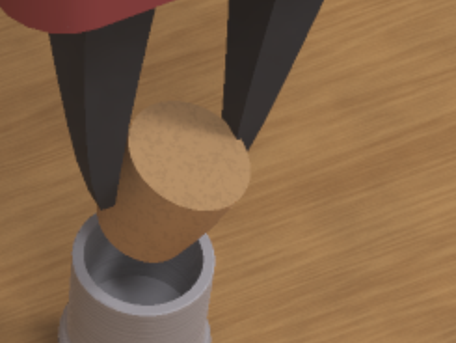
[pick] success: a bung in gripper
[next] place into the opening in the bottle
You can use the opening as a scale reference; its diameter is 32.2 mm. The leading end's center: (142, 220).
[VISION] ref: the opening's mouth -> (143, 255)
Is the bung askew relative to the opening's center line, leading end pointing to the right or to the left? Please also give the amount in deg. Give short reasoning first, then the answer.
Leading end at (142, 220)
30 mm back along its center line: (186, 159)
If it were straight, that would be at (150, 150)
The difference has a component of 37.2 px to the right
At about 3.97 px/mm, that's 37.2 / 3.97 = 9.4 mm
Its back end leans asin(9.4 / 30) = 18° that way, so its leading end points to the left
=> 18° left

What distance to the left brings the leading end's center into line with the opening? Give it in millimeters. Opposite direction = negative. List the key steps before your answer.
Leading end at (142, 220), opening at (143, 255)
Gap along the axis ≈ 13.3 mm
Pushed straight in, it lands at (139, 249)
Its miss has a component of 4.6 px to the left
Scale that way ≈ 3.75 px/mm
Offset = 4.6 / 3.75 = 1.2 mm
=> -1.2

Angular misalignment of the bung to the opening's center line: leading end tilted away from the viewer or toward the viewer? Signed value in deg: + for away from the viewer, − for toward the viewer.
+1

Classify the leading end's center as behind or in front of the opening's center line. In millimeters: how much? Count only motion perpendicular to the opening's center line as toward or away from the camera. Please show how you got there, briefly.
Leading end at (142, 220), opening at (143, 255)
Gap along the axis ≈ 13.3 mm
Pushed straight in, it lands at (139, 249)
Its miss has a component of 5.9 px away from the viewer
Scale that way ≈ 3.01 px/mm
Offset = 5.9 / 3.01 = 2.0 mm
=> 2.0 mm behind
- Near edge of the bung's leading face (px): (138, 260)
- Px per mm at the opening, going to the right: 3.8
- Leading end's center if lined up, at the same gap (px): (146, 226)
